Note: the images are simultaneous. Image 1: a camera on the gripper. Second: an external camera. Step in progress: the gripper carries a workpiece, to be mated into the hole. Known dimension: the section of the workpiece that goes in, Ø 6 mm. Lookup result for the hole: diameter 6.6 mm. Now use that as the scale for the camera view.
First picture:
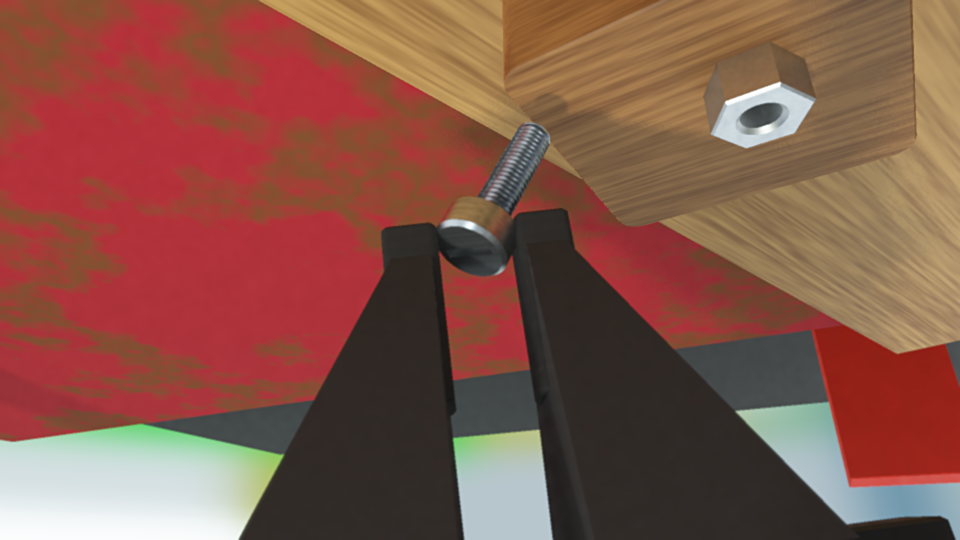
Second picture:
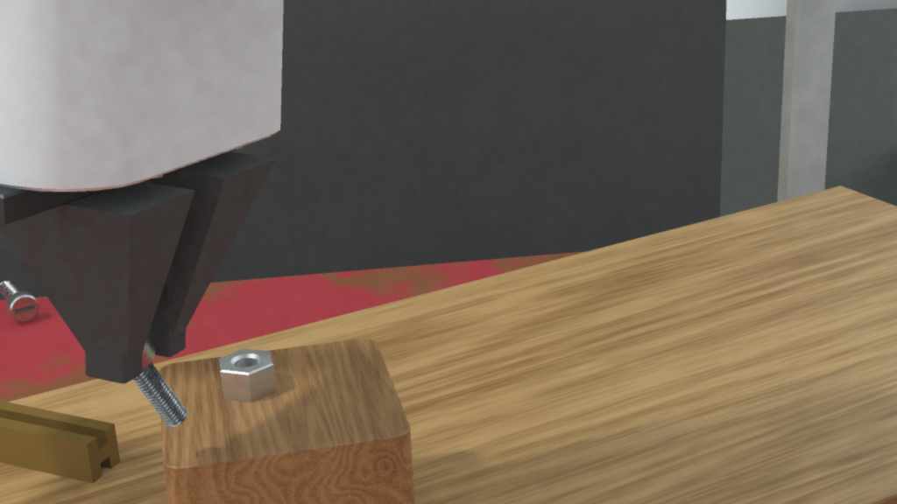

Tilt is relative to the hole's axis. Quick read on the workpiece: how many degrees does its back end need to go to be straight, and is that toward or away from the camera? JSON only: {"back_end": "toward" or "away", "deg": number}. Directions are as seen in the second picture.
{"back_end": "away", "deg": 14.1}
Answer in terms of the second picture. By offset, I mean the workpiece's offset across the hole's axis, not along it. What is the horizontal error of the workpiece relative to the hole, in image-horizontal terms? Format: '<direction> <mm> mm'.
left 19.0 mm
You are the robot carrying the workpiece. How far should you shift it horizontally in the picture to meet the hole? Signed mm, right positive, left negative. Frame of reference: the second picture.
+19.0 mm
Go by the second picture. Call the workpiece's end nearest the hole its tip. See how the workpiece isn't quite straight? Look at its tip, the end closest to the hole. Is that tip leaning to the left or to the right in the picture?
Right
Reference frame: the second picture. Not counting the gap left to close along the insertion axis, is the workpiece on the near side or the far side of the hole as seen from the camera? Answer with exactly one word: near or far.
near
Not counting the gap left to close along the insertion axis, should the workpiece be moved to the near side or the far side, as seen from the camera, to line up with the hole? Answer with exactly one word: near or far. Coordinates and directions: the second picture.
far
